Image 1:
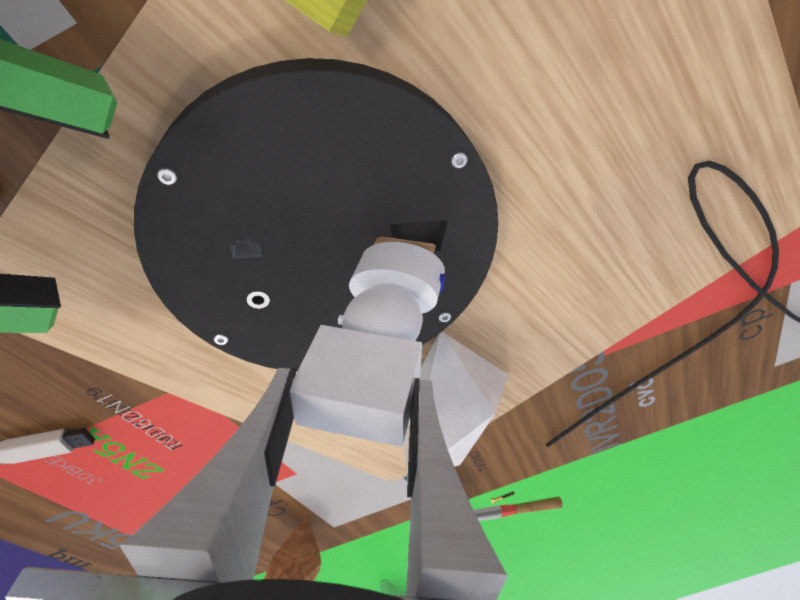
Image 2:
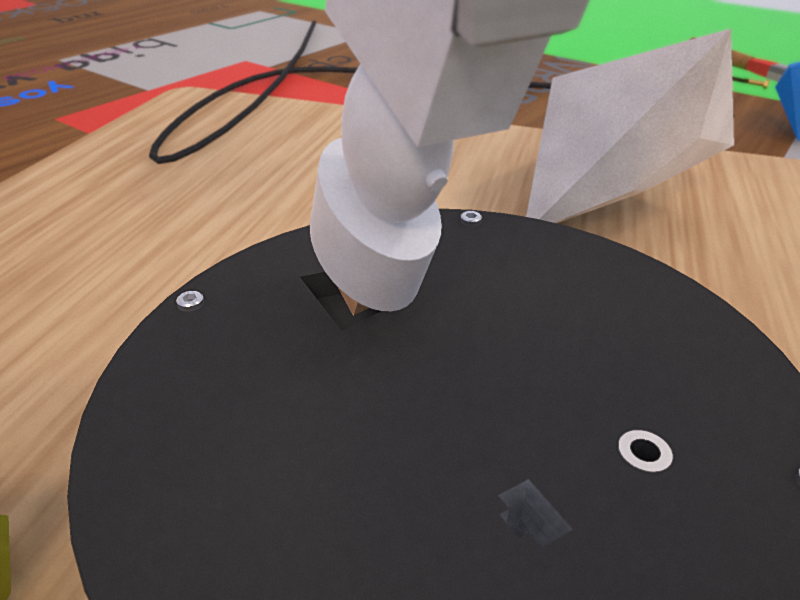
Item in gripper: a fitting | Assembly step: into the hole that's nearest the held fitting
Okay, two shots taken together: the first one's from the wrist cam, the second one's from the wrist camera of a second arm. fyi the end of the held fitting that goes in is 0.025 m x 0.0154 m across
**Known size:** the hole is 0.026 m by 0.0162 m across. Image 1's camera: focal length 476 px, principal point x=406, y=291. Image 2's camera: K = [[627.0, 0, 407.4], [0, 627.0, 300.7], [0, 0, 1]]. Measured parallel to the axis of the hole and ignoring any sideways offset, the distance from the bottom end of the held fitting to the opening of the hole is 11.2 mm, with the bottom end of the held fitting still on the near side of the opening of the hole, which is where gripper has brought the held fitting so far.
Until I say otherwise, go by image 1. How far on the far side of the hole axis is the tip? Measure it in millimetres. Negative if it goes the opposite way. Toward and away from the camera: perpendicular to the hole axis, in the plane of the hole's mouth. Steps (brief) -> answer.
Image 1: tip at x=407, y=253, hole at x=418, y=237
Image 2: tip at x=358, y=271, hole at x=348, y=293
Let g be the gap along the axis, d the offset away from image 1's camera, and s the offset to the right in image 1
s ≈ -6.9 mm
In image 1 it looks 4.6 mm out along the axis: 0.57 g + 0.82 d + 0.02 s = 4.6
In image 2 it looks 5.2 mm out along the axis: 0.81 g + 0.38 d + 0.45 s = 5.2
Solving: g = 11.2 mm, d = -2.0 mm
So: -2.0

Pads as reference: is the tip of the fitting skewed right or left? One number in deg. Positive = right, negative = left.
+10

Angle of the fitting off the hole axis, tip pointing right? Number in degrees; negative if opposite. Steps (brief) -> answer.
Tip at x=407, y=253
50 mm back along its center line: x=377, y=335
If it were straight, that would be at x=430, y=334
The difference has a component of 51.1 px left
At about 2.82 px/mm, that's 51.1 / 2.82 = 18.1 mm
Its tail end leans asin(18.1 / 50) = 21° that way, so its tip points right
So: +21
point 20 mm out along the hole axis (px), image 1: x=427, y=263
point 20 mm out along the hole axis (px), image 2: x=344, y=226
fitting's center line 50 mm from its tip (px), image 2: x=404, y=104
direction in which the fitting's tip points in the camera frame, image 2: [-0.22, 0.56, 0.80]
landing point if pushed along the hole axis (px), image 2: x=360, y=307
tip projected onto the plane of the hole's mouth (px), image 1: x=403, y=238
